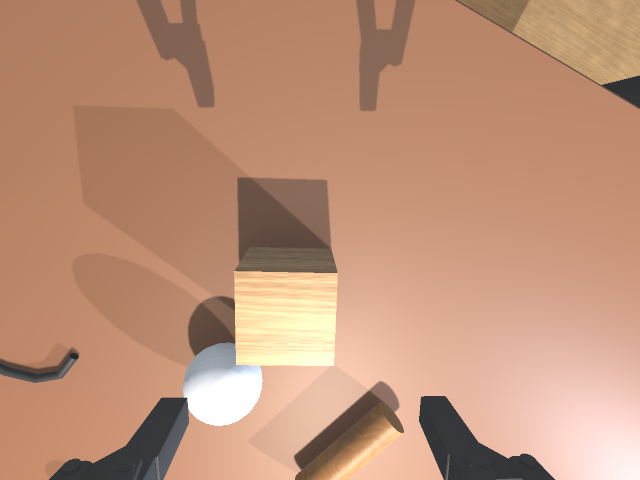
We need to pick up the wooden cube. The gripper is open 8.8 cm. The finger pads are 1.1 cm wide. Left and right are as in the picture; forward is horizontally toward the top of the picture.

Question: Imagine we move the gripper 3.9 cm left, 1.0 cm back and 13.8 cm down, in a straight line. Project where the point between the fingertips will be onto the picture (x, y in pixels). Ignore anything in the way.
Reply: [255, 299]

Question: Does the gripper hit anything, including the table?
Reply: Yes.

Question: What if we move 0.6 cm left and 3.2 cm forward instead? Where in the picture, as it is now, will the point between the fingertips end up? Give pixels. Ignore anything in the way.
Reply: [289, 330]

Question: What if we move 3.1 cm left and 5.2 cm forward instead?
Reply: [215, 279]
